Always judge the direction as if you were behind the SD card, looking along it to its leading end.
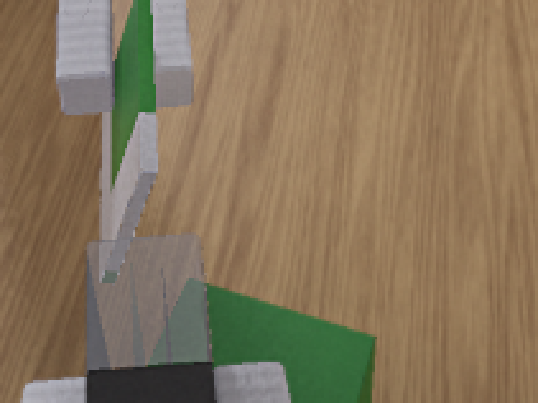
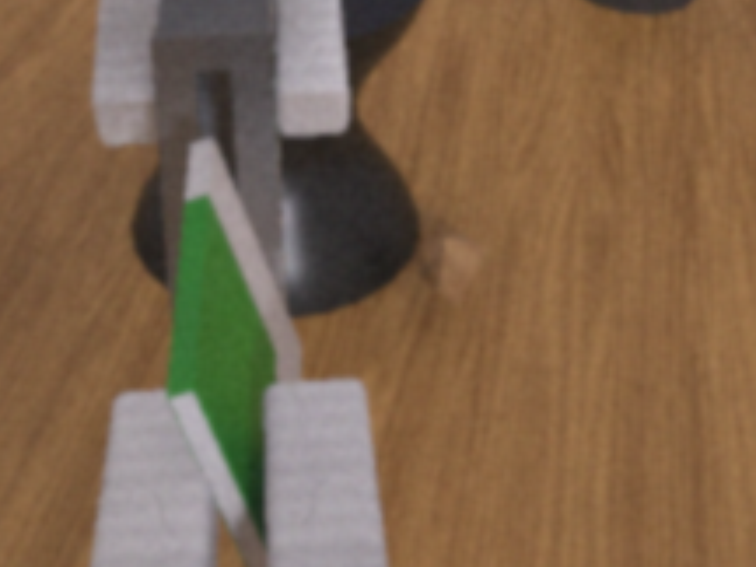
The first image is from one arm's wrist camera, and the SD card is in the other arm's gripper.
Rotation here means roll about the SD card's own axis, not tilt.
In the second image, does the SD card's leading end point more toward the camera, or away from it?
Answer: Away
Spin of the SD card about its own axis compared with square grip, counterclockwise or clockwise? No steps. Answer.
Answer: Counterclockwise
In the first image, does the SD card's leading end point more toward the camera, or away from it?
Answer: Toward
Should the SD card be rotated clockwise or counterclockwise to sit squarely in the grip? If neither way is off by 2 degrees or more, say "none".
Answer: Clockwise
